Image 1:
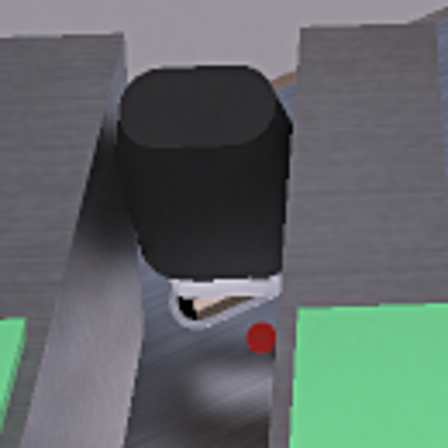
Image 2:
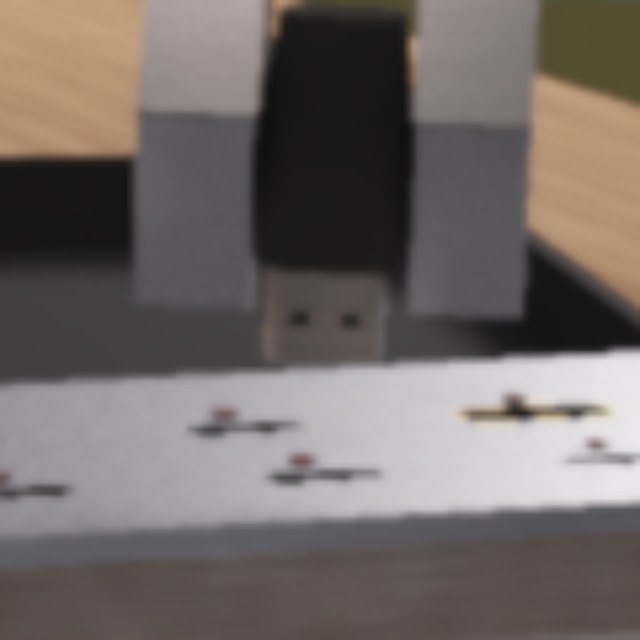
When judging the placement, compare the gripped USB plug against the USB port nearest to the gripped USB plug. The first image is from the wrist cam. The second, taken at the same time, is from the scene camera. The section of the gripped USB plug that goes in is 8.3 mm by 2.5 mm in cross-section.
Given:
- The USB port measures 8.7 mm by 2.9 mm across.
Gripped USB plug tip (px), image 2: (322, 362)
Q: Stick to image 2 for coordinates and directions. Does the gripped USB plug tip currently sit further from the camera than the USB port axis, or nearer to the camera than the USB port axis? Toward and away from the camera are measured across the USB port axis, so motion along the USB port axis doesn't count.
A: Further
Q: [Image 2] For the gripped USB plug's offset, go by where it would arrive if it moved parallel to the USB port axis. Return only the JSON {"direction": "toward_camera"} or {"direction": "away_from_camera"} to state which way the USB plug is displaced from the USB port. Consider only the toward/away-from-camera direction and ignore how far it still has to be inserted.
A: {"direction": "away_from_camera"}
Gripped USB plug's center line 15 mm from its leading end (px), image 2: (335, 153)
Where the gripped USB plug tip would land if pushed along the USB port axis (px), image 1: (244, 319)
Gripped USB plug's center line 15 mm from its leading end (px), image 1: (214, 181)
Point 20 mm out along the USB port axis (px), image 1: (214, 164)
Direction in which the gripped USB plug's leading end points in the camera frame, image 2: [-0.07, 0.99, 0.12]
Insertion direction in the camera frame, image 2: [-0.06, 0.99, 0.09]
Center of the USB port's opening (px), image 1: (238, 282)
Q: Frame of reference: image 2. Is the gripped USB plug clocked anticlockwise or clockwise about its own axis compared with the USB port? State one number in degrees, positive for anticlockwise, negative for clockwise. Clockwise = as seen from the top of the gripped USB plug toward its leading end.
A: -22
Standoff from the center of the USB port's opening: 8 mm
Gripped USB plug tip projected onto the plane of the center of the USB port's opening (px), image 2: (318, 467)
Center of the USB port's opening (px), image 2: (323, 475)
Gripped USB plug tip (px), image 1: (236, 279)
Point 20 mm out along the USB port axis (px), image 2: (336, 194)
